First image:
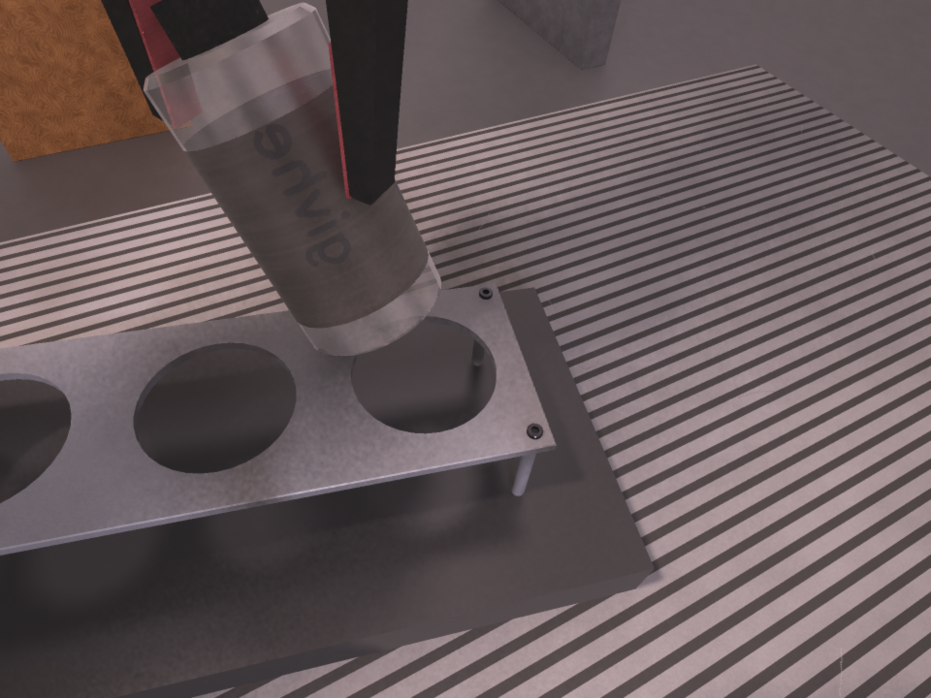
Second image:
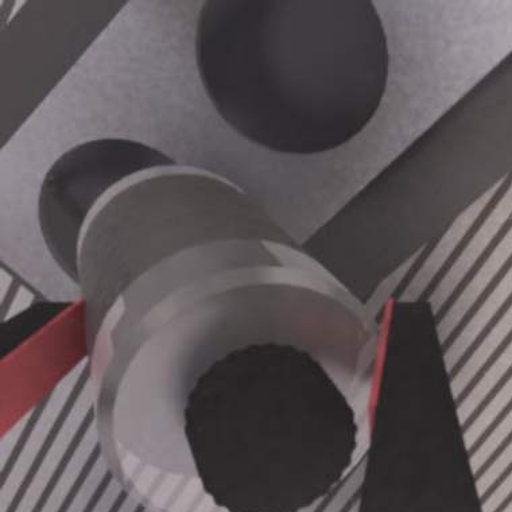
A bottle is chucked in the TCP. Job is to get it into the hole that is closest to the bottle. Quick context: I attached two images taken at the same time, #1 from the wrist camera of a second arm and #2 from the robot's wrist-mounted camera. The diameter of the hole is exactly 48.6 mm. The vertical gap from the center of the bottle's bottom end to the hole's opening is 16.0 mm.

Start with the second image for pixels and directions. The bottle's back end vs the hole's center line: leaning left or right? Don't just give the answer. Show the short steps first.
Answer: Leading end at (177, 253)
50 mm back along its center line: (216, 326)
If it were straight, that would be at (86, 337)
The difference has a component of 118.3 px right
At about 5.14 px/mm, that's 118.3 / 5.14 = 23.0 mm
Its back end leans asin(23.0 / 50) = 27° that way, so its leading end points left
Answer: right
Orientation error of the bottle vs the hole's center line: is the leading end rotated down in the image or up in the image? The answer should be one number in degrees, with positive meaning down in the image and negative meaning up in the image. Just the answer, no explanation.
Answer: 0
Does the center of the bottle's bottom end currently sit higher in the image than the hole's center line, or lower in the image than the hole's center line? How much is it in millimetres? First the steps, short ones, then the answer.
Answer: Leading end at (177, 253), hole at (127, 227)
Gap along the axis ≈ 16.0 mm
Pushed straight in, it lands at (197, 235)
Its miss has a component of 8.3 px down in the image
Scale that way ≈ 3.52 px/mm
Offset = 8.3 / 3.52 = 2.4 mm
Answer: lower, 2.4 mm
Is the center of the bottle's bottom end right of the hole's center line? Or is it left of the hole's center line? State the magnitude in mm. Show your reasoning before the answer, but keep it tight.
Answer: Leading end at (177, 253), hole at (127, 227)
Gap along the axis ≈ 16.0 mm
Pushed straight in, it lands at (197, 235)
Its miss has a component of 68.9 px right
Scale that way ≈ 3.59 px/mm
Offset = 68.9 / 3.59 = 19.2 mm
Answer: right, 19.2 mm
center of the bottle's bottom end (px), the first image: (377, 311)
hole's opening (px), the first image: (424, 370)
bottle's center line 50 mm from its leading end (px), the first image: (299, 171)
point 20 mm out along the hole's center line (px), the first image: (425, 332)
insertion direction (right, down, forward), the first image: [-0.06, 0.62, 0.78]
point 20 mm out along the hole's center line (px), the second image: (94, 250)
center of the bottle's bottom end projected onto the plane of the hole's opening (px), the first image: (380, 342)
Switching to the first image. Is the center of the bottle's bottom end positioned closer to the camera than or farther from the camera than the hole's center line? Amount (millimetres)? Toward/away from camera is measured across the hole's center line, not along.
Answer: farther, 12.5 mm
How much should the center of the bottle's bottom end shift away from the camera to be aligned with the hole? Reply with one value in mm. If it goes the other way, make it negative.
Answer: -12.5
